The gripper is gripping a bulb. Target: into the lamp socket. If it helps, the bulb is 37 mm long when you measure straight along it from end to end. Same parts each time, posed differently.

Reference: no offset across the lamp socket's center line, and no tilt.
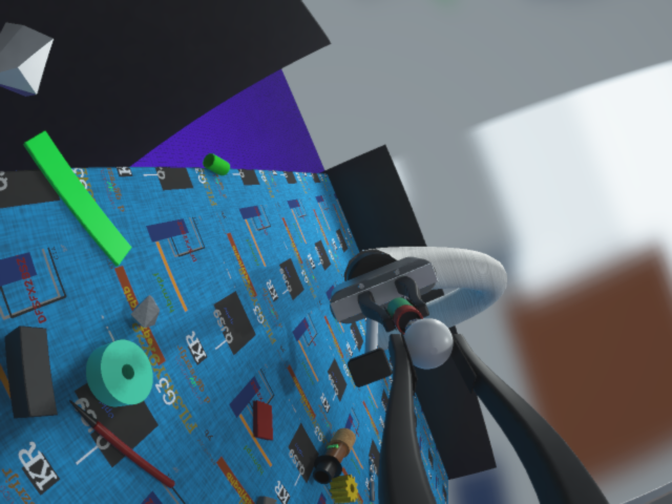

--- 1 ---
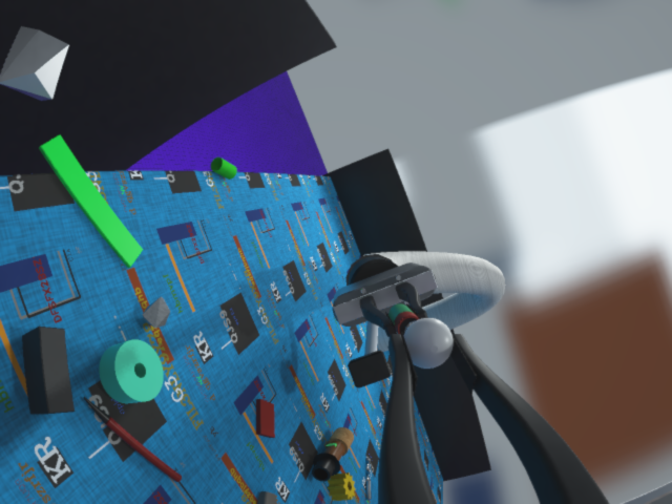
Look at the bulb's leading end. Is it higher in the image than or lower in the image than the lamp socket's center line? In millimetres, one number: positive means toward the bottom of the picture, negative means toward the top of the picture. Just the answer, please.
-5.2
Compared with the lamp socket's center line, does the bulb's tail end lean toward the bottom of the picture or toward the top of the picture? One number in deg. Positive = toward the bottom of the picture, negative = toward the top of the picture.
-2.7
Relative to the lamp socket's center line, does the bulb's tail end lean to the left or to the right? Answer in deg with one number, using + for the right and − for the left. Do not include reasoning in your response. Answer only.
0.3
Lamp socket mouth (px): [410, 328]
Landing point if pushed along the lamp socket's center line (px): [406, 320]
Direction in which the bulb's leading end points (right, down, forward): [0.01, 0.02, 1.00]

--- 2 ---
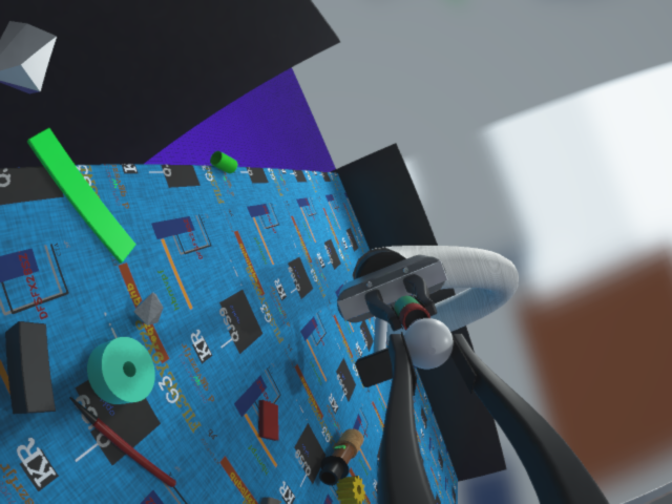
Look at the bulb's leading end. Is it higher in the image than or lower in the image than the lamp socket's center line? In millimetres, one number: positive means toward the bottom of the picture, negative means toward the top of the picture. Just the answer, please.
2.3
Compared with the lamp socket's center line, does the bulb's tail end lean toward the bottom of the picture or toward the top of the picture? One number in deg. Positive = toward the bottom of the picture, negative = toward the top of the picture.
0.0
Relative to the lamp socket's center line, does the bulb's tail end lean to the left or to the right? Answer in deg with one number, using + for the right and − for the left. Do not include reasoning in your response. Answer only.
-2.4
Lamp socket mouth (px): [416, 321]
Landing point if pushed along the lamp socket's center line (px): [416, 325]
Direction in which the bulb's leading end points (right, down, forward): [0.09, -0.03, 1.00]

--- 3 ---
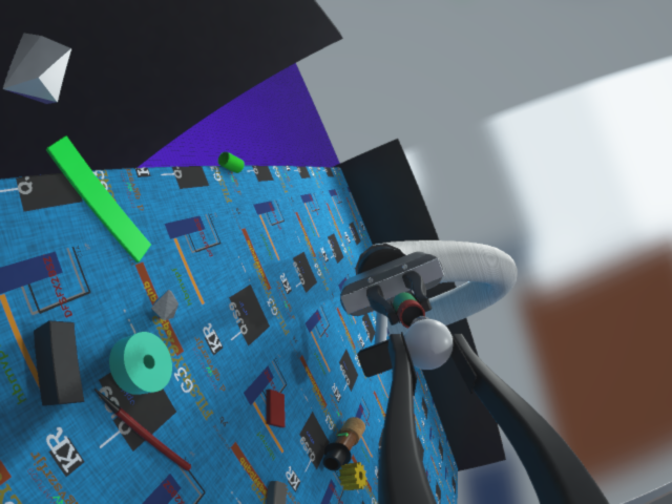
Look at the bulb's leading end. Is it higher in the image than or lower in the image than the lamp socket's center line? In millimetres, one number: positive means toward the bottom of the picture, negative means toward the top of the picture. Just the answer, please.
-1.5
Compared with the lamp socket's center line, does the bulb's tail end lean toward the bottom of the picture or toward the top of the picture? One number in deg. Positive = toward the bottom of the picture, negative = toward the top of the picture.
2.4
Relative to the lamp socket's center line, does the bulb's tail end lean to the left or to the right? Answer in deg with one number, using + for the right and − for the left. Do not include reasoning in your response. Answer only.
-4.0
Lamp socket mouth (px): [412, 316]
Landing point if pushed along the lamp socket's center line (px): [412, 314]
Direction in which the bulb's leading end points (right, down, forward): [0.13, -0.10, 0.99]

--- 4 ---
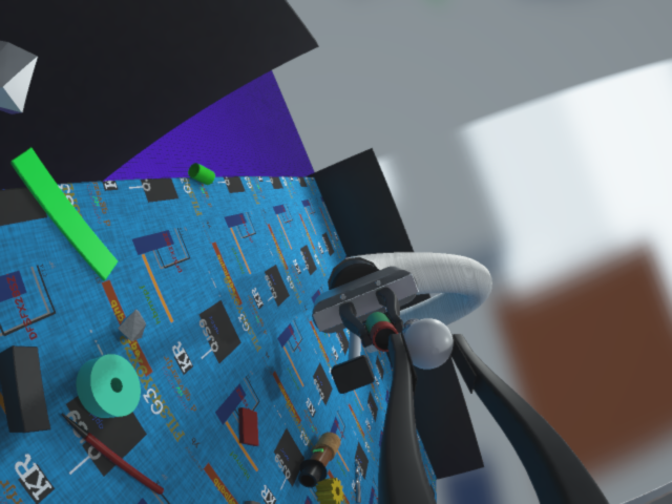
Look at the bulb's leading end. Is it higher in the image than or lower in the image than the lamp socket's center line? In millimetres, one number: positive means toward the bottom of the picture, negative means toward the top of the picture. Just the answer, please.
-11.2
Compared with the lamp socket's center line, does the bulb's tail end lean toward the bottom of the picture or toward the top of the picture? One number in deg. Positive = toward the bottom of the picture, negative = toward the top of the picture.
0.3
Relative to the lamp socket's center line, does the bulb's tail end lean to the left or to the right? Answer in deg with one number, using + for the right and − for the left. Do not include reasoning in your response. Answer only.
2.2
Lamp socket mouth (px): [386, 339]
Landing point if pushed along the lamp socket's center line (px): [403, 319]
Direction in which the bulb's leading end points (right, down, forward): [-0.05, -0.04, 1.00]

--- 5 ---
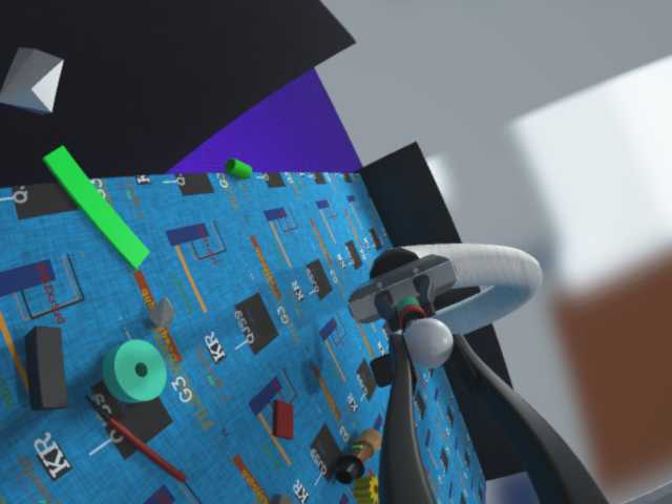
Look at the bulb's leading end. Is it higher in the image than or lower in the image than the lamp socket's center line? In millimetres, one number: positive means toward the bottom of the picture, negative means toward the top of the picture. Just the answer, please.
1.4
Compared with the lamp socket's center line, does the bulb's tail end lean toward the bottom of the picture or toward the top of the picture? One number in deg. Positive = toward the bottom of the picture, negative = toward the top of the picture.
-0.2
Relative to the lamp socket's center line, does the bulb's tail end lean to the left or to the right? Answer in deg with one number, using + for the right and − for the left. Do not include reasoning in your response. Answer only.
7.0
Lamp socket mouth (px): [413, 322]
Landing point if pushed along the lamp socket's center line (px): [414, 325]
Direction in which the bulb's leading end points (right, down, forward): [0.02, -0.03, 1.00]

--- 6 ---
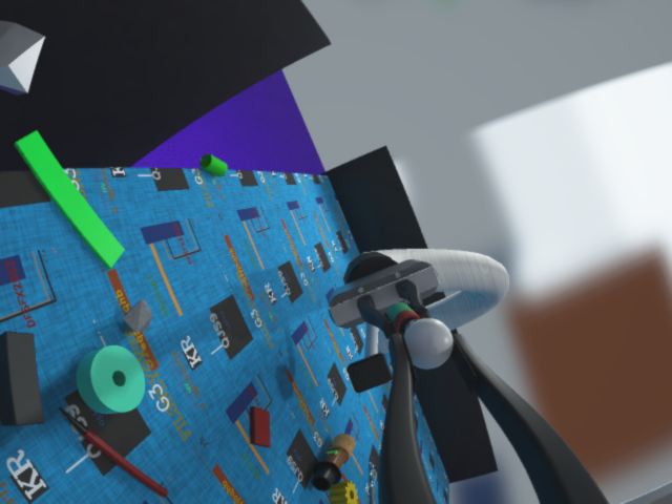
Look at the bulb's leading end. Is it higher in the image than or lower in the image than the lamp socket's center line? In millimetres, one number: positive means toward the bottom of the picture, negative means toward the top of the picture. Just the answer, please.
-1.3
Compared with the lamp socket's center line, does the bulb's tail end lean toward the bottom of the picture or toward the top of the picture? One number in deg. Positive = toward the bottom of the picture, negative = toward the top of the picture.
0.0
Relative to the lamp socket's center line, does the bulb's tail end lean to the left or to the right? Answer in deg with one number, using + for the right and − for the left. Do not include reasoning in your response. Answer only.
0.0
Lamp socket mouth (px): [411, 329]
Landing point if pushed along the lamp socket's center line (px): [413, 326]
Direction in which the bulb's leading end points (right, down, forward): [0.02, -0.02, 1.00]

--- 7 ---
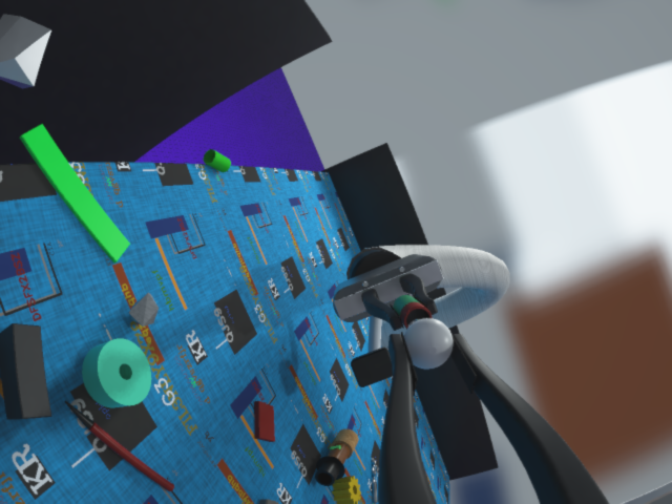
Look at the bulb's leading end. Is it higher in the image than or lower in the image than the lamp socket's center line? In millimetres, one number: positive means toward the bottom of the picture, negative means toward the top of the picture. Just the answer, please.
2.9
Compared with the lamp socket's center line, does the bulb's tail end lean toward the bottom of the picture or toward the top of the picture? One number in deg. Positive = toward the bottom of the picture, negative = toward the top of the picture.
-0.4
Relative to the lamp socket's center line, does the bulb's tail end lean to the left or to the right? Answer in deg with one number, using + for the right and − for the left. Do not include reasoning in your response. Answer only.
-2.5
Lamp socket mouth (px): [418, 320]
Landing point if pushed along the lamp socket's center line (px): [414, 325]
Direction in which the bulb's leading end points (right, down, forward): [0.06, -0.02, 1.00]
